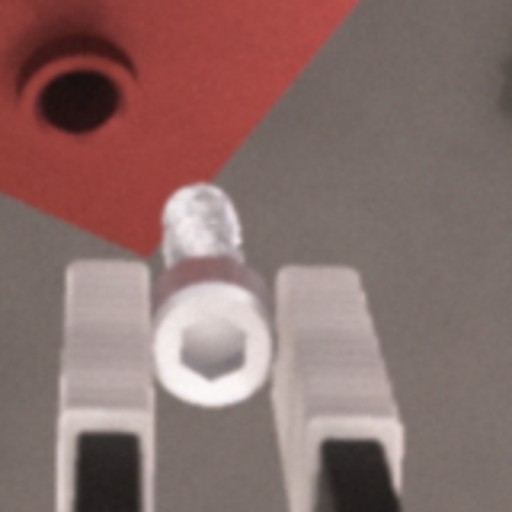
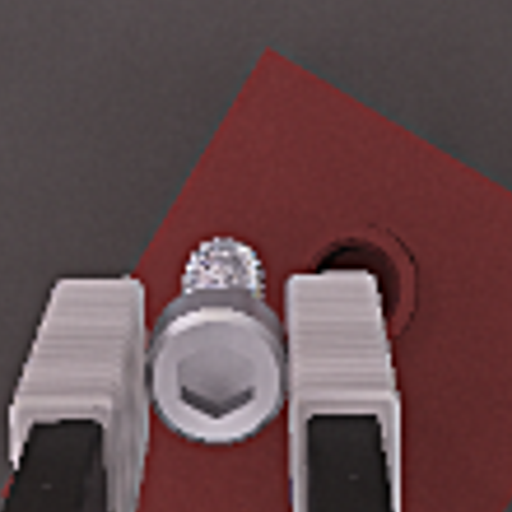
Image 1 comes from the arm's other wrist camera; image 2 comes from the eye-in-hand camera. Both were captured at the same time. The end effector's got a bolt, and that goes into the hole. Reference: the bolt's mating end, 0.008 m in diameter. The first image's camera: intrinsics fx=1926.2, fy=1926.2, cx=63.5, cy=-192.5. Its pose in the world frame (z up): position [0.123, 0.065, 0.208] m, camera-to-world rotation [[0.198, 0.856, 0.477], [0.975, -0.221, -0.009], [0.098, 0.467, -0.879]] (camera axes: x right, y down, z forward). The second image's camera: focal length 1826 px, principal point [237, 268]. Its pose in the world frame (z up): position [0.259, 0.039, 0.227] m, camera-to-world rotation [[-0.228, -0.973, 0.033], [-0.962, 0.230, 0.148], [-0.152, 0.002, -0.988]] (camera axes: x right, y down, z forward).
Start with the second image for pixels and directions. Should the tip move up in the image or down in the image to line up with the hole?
Down
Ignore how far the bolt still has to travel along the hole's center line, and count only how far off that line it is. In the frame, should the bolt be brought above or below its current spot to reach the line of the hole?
Below
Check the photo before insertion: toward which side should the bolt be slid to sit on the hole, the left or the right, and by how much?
The right, 11 mm
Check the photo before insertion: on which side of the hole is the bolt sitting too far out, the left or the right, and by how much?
The left, 11 mm
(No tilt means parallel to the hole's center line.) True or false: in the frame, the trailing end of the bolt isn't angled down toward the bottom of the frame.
False
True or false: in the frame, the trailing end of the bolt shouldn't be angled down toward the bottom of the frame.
True
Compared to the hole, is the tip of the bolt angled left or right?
Left.
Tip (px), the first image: [199, 217]
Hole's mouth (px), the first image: [80, 106]
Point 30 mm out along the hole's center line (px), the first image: [110, 281]
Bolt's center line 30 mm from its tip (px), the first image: [212, 344]
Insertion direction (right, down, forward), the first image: [-0.10, -0.47, 0.88]
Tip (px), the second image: [224, 275]
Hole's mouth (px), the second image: [351, 288]
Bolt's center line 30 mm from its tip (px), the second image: [216, 378]
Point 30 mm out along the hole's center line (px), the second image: [322, 292]
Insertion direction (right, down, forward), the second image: [0.15, 0.00, 0.99]
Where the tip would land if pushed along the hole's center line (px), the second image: [251, 274]
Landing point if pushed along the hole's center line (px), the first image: [174, 114]
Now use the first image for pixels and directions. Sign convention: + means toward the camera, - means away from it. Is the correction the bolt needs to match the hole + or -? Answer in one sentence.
The correction is +.
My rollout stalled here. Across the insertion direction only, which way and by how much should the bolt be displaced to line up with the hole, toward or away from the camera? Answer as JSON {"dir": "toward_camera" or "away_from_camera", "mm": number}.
{"dir": "toward_camera", "mm": 4}
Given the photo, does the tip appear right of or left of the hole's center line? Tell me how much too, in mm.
Right, 11 mm
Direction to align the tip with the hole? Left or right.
Left
